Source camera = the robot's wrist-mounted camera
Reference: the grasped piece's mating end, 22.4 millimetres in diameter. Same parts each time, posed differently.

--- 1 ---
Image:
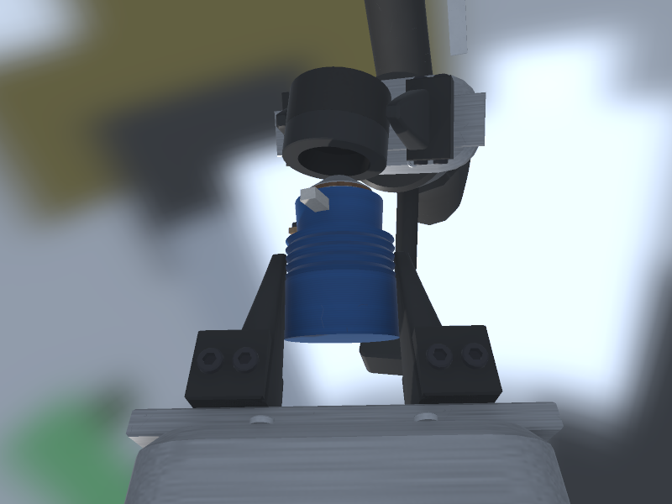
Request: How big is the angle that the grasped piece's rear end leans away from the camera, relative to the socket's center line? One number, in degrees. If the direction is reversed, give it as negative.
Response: -5

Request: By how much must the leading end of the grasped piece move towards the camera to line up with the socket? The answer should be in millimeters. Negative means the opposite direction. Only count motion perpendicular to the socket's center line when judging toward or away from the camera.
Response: 0.6

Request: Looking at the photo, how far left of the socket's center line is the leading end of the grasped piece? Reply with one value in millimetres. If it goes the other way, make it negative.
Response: -2.1
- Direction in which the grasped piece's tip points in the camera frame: [-0.02, -0.96, 0.27]

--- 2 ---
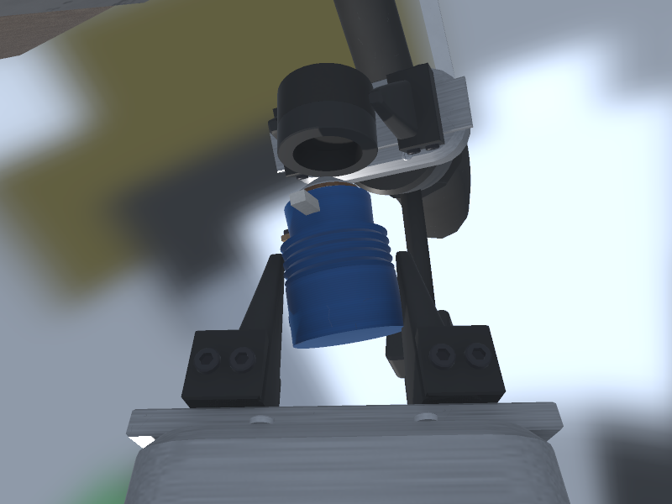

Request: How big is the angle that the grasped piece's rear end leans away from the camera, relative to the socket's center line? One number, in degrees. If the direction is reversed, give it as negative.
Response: -1

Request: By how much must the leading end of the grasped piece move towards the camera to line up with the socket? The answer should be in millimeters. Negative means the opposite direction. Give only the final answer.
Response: -2.9

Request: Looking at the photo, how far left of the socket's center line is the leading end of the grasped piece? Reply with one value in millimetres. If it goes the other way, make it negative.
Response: 1.6
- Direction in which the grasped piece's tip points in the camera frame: [-0.16, -0.94, 0.29]
